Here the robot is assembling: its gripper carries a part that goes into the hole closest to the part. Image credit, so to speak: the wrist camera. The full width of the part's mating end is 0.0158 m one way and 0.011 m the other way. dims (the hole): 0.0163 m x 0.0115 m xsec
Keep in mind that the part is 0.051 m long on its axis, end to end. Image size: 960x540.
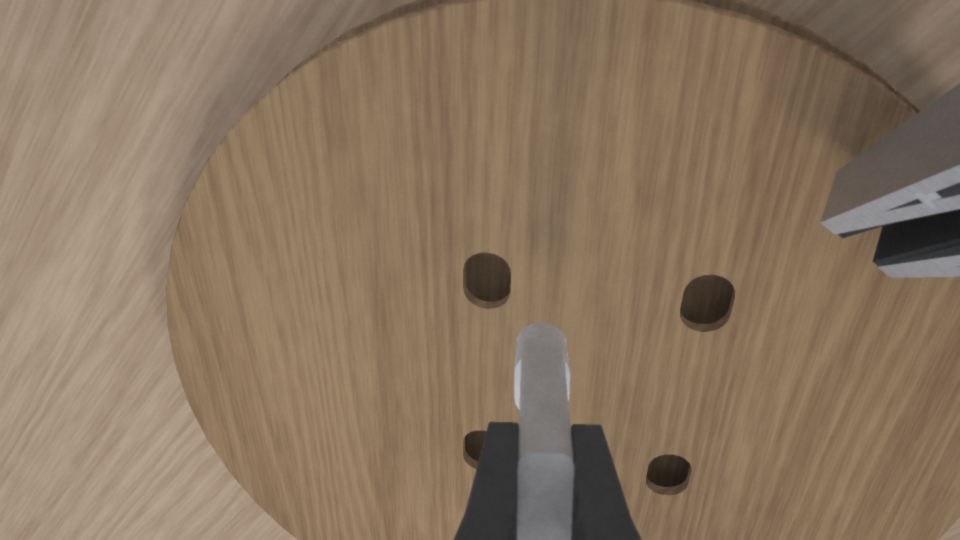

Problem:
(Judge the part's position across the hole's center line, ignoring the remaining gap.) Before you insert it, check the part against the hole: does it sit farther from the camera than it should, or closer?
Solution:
Farther

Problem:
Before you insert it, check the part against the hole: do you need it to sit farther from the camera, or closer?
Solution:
Closer

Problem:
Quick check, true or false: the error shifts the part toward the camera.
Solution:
False

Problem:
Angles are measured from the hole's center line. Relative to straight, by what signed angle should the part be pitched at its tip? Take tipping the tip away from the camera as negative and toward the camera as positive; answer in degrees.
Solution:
+13.8°

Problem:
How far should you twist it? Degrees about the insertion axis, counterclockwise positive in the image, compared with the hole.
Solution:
-2.7

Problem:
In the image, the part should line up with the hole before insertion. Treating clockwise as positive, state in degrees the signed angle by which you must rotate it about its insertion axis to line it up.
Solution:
+2.7°

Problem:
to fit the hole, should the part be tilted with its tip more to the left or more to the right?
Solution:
right

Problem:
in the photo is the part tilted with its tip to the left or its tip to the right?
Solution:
left

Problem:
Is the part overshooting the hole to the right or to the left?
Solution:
right
